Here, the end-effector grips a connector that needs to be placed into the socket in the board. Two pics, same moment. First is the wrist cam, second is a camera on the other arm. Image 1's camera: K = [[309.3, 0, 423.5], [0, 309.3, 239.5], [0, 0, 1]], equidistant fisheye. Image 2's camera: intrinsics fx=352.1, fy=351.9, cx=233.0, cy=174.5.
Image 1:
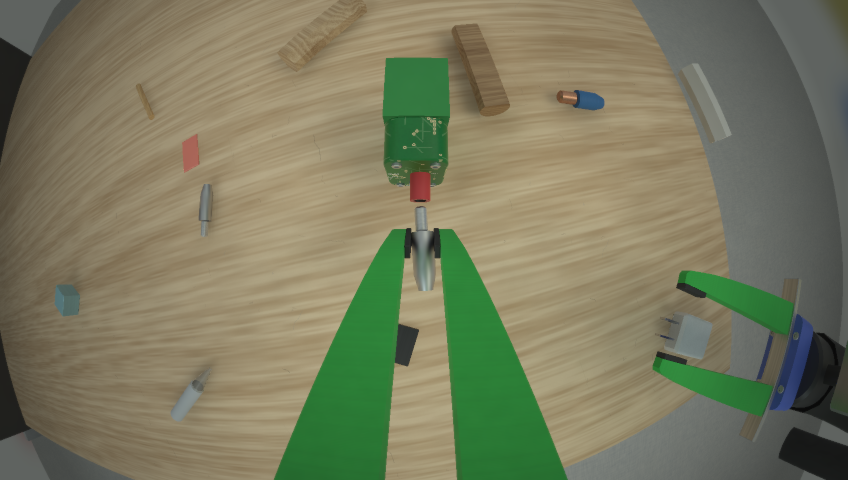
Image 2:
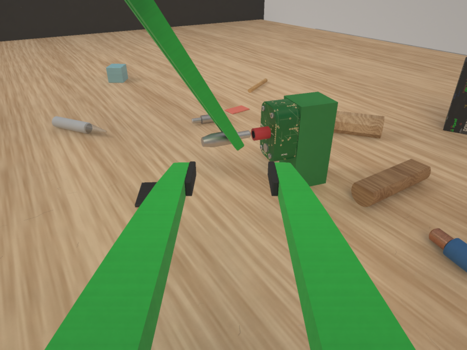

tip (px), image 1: (420, 206)
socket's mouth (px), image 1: (420, 200)
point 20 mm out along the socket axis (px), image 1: (420, 246)
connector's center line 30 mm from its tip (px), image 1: (425, 276)
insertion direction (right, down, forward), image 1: [0.00, -1.00, 0.07]
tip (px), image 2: (249, 133)
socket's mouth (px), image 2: (253, 134)
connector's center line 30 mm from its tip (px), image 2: (210, 140)
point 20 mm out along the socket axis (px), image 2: (227, 138)
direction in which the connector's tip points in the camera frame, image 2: [0.92, -0.20, 0.35]
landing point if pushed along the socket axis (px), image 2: (253, 133)
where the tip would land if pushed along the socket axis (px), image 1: (420, 200)
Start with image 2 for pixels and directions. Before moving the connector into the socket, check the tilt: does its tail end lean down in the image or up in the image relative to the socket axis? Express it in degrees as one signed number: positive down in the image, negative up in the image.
+1
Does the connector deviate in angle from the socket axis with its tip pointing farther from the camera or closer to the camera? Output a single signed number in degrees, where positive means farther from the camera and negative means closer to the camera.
+4
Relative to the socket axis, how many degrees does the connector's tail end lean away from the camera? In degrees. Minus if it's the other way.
-4
